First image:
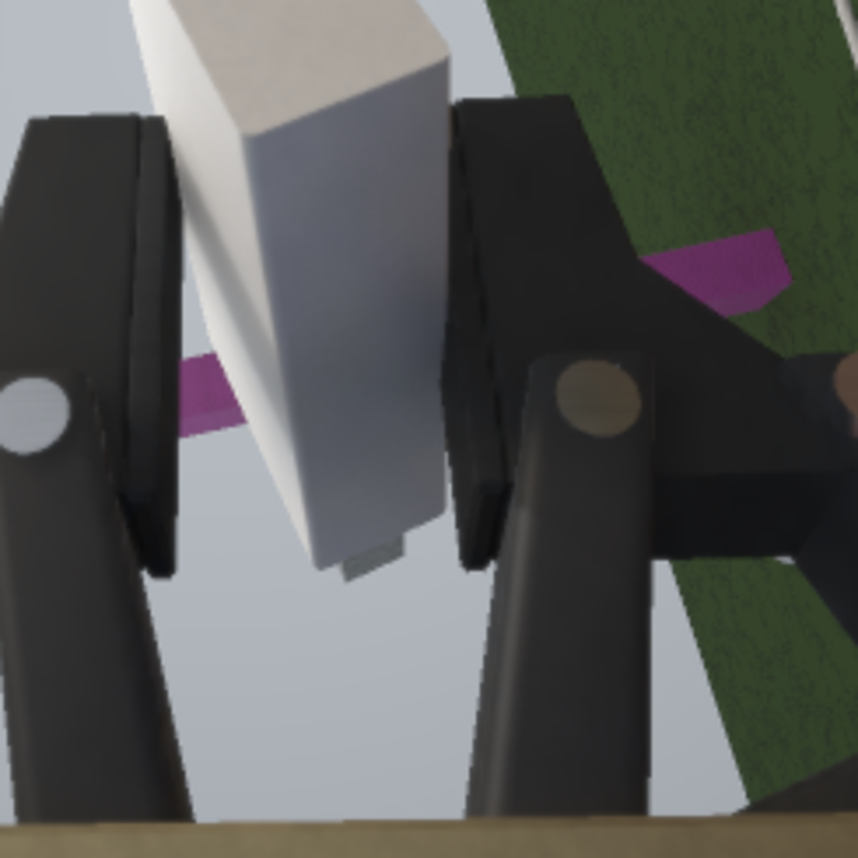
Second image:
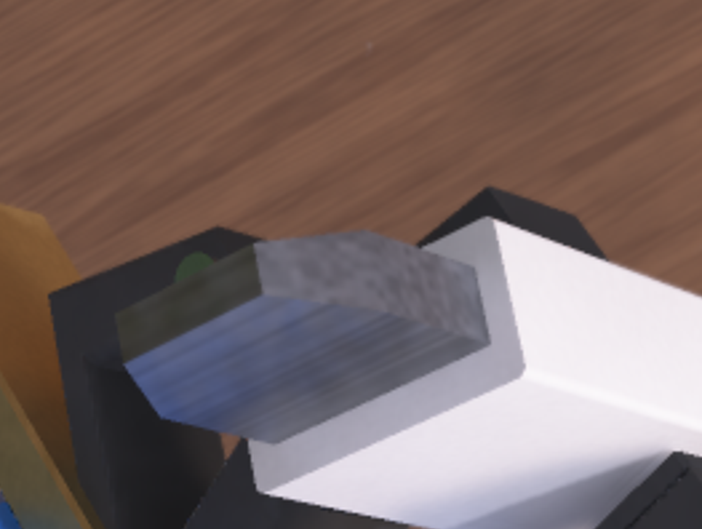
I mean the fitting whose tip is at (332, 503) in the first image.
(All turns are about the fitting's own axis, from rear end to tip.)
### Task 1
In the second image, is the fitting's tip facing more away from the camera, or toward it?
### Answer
toward

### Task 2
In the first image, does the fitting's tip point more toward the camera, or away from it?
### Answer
away

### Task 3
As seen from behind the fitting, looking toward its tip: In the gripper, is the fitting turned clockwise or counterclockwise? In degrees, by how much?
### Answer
counterclockwise, 22.1 deg

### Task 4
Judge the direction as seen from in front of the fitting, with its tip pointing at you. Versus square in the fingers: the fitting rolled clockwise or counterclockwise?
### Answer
clockwise

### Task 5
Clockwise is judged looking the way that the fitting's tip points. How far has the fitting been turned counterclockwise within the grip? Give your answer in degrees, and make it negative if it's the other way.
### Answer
22.1

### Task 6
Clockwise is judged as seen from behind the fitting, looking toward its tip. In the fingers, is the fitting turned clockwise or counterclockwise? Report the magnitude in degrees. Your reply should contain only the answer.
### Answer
counterclockwise, 22.1 deg
